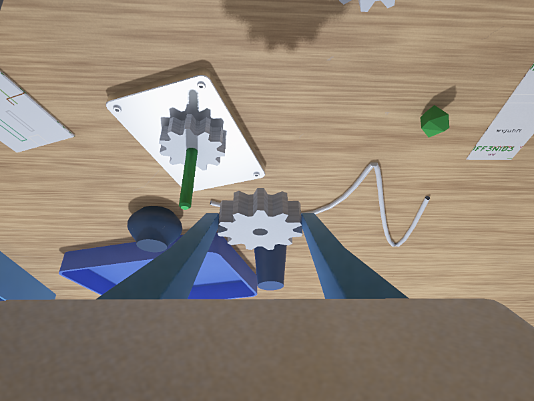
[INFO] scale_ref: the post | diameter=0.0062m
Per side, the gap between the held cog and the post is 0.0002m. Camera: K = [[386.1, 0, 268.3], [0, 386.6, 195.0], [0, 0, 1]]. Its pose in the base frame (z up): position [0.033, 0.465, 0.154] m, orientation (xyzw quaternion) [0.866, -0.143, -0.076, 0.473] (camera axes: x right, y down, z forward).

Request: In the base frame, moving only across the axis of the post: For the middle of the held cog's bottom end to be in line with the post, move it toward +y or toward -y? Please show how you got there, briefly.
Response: Move to the right ≈ -35.5 mm, along [0.89, -0.45, 0.00]
Move further from the camera ≈ 25.9 mm, along [-0.45, -0.89, 0.00]
y: -35.5 × -0.45 + 25.9 × -0.89 = -7.1 mm
=> -y

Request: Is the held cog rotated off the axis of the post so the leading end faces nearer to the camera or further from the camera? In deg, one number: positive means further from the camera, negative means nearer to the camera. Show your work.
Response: Leading end at (260, 211)
10 mm back along its center line: (260, 231)
If it were straight, that would be at (260, 231)
The difference has a component of 0.0 px nearer to the camera
At about 1.11 px/mm, that's 0.0 / 1.11 = 0.0 mm
Its tail end leans asin(0.0 / 10) = 0° that way
=> 0

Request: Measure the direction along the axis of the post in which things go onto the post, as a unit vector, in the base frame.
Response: [0.00, 0.00, -1.00]

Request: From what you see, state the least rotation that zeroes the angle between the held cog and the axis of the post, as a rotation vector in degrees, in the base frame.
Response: [0, 0, 0]

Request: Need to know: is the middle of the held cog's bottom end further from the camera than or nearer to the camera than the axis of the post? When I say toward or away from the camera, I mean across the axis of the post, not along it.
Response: nearer

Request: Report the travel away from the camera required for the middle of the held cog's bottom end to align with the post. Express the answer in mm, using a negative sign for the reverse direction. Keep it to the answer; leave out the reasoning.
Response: +25.9

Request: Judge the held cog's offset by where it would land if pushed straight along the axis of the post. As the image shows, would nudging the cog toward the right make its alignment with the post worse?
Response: Yes
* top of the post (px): (184, 207)
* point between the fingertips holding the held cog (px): (260, 218)
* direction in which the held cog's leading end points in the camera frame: [0.00, -0.84, 0.54]
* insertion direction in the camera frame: [0.00, -0.84, 0.54]
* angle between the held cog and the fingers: 48°

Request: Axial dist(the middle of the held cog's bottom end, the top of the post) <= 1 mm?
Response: no
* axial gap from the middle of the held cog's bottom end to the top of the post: 14.1 mm
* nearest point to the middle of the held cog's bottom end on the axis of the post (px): (181, 232)
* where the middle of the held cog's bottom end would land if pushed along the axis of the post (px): (260, 184)
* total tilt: 0°
